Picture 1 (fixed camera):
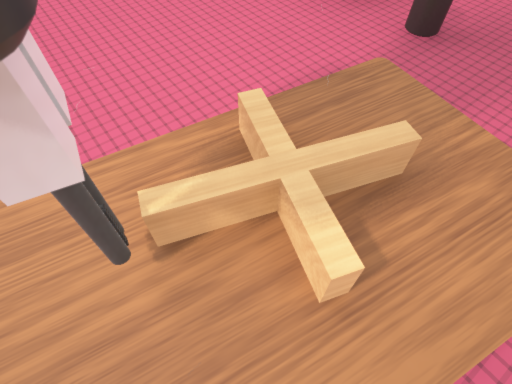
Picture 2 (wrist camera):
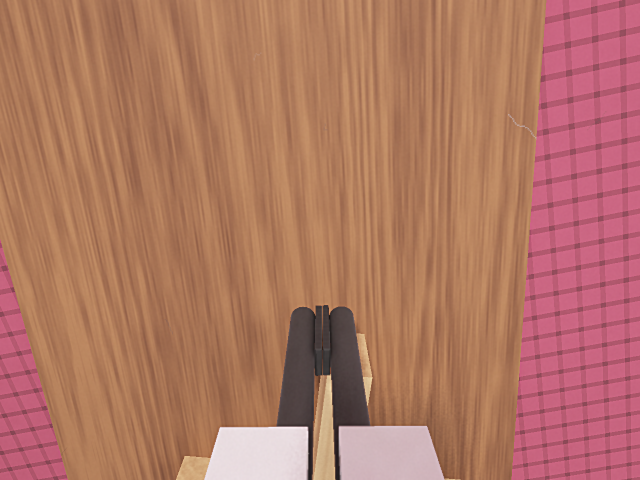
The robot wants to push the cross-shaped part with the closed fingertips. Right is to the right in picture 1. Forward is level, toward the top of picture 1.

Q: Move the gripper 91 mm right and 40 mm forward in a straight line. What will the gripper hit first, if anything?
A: The cross-shaped part
